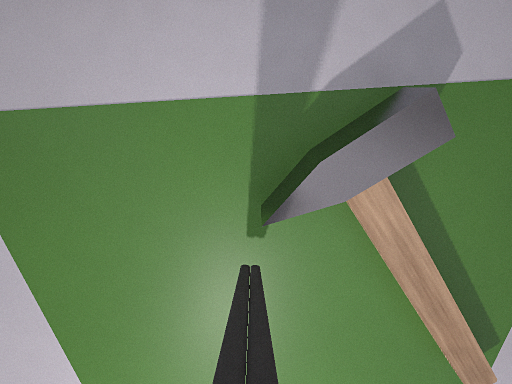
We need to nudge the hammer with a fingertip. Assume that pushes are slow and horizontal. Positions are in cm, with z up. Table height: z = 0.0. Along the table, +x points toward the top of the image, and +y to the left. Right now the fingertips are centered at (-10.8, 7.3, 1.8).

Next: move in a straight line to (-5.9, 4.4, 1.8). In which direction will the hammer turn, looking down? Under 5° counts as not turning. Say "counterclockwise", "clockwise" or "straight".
clockwise
